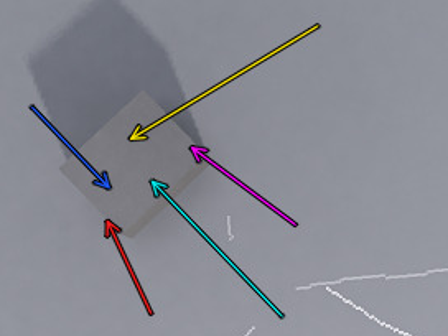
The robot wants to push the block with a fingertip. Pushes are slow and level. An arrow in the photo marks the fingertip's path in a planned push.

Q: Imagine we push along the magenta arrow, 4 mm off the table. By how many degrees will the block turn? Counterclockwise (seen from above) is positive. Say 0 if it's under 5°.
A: 36
